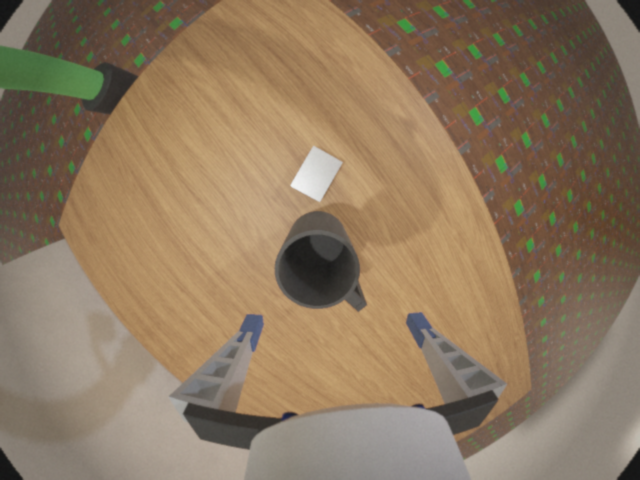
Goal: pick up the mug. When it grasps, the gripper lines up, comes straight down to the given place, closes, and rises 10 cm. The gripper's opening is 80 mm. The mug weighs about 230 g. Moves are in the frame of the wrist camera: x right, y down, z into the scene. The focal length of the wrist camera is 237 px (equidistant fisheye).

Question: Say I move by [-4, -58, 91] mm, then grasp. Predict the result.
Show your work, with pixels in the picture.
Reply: Open fingertips: [282, 224] and [369, 225]
Their height above the table: 78 mm
Way in: clear.
The fingers overlap it by 26 mm from their tips.
They meet a corner or a slope.
That's too steep for friction to hold.
Answer: It slips out as the fingers close.
